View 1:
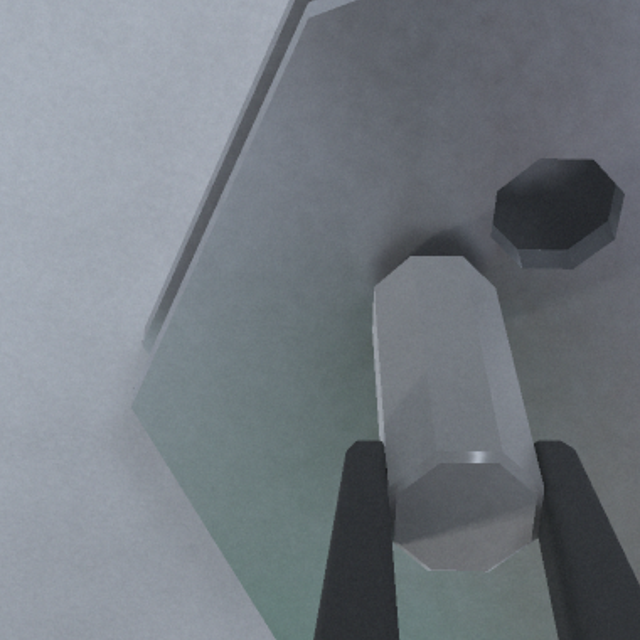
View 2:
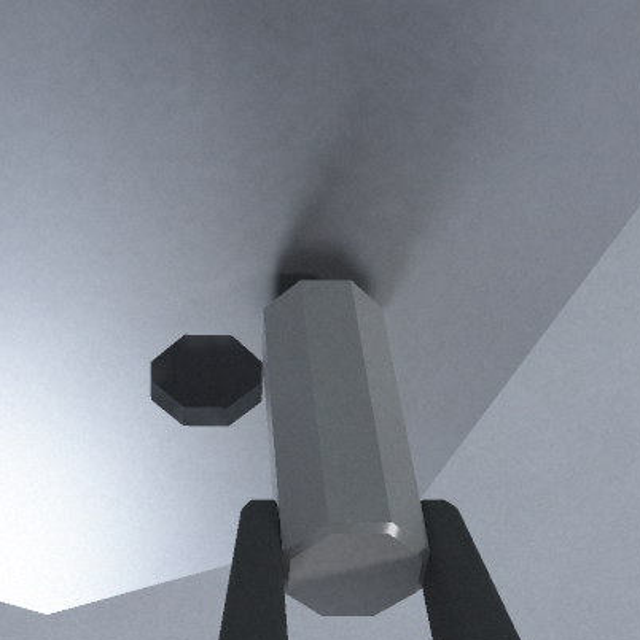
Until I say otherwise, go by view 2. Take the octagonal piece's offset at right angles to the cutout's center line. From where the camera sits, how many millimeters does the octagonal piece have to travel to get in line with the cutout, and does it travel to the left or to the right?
10.6 mm, to the left

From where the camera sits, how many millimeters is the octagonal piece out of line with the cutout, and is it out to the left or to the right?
10.6 mm, to the right

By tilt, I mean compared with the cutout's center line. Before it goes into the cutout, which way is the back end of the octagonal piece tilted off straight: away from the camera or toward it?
The back end is tilted 6° away from the camera.

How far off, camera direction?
6.9 mm too close to the camera.
